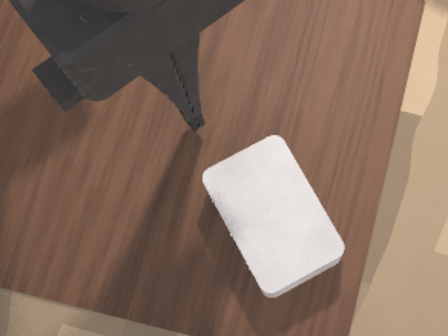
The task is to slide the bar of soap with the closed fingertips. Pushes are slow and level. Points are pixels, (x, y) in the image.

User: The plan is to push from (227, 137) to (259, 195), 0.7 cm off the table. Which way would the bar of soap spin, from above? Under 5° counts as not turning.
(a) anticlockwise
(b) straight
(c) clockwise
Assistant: b
